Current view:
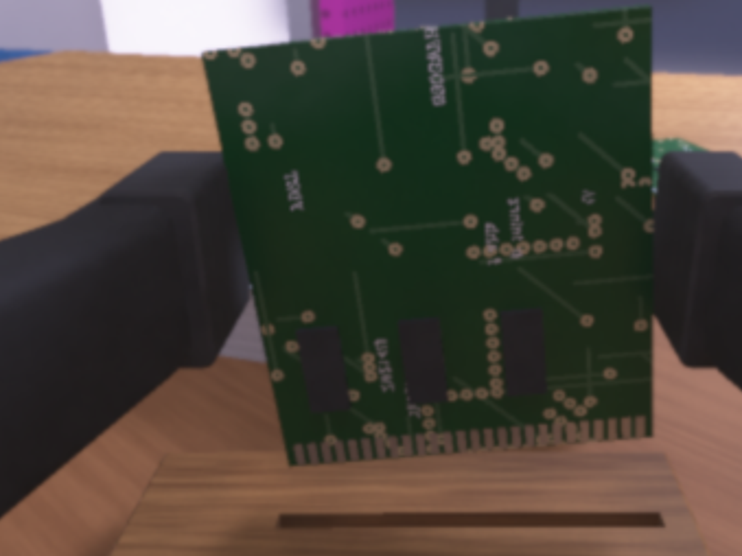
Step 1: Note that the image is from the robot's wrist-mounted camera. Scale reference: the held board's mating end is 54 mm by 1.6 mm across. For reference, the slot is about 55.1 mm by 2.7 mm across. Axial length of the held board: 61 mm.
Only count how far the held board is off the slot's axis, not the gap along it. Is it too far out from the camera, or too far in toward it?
Too far out from the camera, 7 mm.
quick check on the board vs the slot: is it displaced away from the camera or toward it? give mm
away from the camera, 7 mm
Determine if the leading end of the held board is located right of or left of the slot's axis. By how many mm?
0 mm
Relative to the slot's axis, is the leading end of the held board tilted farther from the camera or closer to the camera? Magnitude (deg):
closer, 1 degree
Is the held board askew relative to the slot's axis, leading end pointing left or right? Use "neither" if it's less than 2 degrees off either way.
right
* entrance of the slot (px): (470, 520)
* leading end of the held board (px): (469, 449)
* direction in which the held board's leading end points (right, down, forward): [0.10, 0.94, 0.31]
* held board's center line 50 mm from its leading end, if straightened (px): (474, 121)
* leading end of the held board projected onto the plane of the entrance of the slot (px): (469, 485)
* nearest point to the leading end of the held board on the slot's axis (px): (470, 482)
